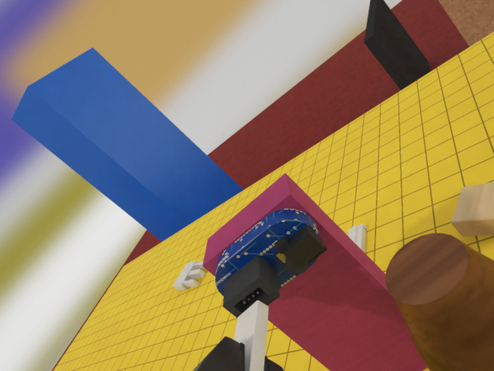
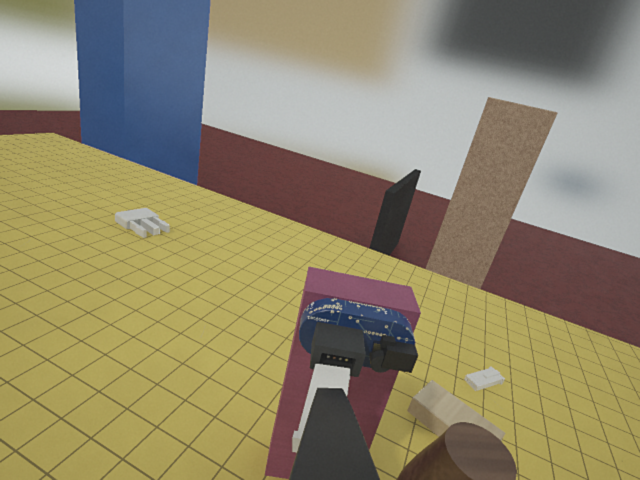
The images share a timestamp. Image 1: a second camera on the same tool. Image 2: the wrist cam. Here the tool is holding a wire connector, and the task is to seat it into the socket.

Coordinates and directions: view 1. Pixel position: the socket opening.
[251, 301]
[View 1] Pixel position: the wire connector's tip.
[253, 311]
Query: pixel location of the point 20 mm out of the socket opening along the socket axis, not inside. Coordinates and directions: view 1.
[250, 352]
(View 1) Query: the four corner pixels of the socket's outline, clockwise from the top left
[233, 306], [258, 287], [269, 295], [243, 314]
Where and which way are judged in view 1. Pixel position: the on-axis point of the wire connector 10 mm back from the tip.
[249, 338]
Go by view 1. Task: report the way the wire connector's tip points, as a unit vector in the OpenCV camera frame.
[0.11, -0.49, 0.86]
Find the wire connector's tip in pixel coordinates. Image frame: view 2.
[332, 371]
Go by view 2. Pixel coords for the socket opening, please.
[337, 361]
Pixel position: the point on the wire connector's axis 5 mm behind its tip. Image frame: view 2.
[330, 382]
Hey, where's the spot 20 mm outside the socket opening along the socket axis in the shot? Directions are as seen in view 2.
[337, 413]
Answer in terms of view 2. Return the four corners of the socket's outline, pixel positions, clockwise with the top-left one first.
[321, 352], [356, 358], [352, 370], [318, 364]
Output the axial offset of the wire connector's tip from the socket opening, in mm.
2.3 mm
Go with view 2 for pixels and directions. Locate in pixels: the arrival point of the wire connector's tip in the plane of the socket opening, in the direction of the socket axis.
[332, 365]
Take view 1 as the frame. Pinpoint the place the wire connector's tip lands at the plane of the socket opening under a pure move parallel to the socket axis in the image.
[252, 306]
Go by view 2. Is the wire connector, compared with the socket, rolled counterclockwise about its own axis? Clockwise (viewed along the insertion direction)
yes
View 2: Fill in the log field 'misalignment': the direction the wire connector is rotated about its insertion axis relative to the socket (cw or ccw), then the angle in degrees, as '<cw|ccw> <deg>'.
ccw 9.4
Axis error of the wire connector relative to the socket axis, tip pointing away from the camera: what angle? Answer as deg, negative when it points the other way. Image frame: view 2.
+2.0
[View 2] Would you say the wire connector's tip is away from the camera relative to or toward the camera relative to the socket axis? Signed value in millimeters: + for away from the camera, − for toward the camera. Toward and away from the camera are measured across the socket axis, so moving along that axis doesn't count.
+1.8
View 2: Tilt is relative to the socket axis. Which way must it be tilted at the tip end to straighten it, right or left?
left
